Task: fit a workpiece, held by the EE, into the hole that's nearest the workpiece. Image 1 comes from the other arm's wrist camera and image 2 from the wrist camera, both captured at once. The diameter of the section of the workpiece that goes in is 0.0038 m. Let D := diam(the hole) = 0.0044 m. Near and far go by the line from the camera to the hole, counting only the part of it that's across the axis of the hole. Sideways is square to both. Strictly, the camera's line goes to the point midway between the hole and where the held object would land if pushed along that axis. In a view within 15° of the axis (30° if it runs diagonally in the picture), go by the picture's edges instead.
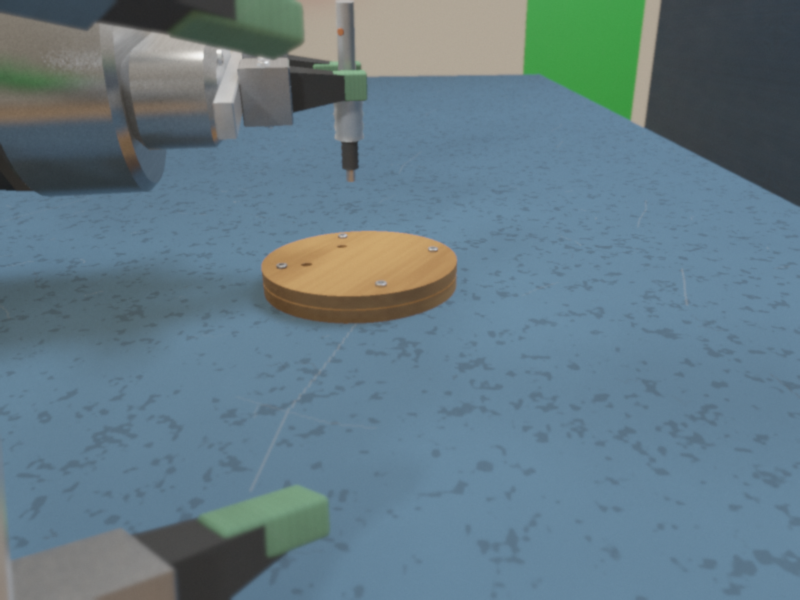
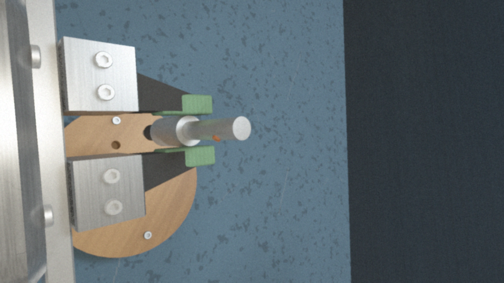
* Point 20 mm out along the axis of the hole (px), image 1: (339, 199)
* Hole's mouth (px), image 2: (116, 144)
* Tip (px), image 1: (350, 180)
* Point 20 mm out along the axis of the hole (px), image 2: (129, 139)
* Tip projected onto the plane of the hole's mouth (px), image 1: (353, 244)
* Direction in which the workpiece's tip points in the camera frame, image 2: [-0.67, 0.00, 0.74]
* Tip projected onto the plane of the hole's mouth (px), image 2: (126, 141)
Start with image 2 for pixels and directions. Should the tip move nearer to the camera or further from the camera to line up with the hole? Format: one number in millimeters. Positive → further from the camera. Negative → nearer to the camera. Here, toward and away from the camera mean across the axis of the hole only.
-5.4
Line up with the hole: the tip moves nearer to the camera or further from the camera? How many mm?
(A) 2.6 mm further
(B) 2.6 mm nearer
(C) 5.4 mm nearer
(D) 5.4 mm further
C
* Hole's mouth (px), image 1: (341, 246)
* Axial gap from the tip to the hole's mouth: 27.3 mm
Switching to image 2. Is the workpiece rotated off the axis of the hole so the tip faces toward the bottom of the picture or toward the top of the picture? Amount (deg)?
Up, 8°
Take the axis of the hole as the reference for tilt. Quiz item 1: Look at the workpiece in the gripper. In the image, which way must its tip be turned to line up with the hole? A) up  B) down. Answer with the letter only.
B
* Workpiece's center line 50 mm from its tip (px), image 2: (209, 129)
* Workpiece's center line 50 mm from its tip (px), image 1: (346, 50)
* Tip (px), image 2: (146, 132)
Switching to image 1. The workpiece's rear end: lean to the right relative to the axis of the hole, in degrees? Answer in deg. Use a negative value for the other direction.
+1
